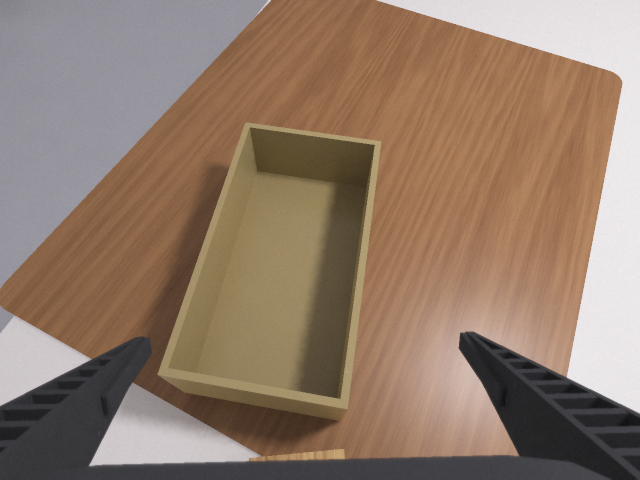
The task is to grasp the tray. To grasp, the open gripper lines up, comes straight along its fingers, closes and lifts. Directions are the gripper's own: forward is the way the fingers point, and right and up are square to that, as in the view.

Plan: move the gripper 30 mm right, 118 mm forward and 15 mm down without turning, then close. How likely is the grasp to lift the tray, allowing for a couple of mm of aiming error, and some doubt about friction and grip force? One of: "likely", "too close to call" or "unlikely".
likely

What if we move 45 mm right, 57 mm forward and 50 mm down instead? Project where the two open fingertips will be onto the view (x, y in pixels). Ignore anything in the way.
(301, 376) and (501, 372)

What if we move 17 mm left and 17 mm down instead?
(105, 391) and (404, 386)

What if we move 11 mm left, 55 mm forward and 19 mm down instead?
(174, 321) and (389, 318)

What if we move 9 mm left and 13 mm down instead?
(126, 380) and (426, 375)

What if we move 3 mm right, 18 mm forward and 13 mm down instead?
(183, 350) and (447, 346)

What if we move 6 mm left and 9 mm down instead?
(137, 369) and (439, 363)

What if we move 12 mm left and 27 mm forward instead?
(145, 308) and (402, 304)

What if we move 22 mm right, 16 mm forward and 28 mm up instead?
(226, 244) and (513, 242)
